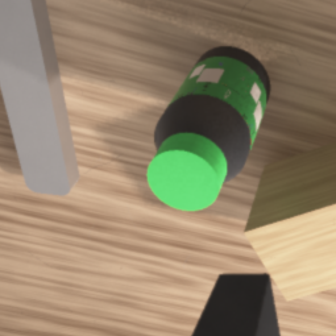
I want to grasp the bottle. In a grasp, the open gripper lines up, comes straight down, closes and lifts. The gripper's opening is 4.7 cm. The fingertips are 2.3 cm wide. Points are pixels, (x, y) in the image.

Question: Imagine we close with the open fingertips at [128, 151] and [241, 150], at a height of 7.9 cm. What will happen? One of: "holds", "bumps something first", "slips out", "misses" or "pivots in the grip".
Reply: holds
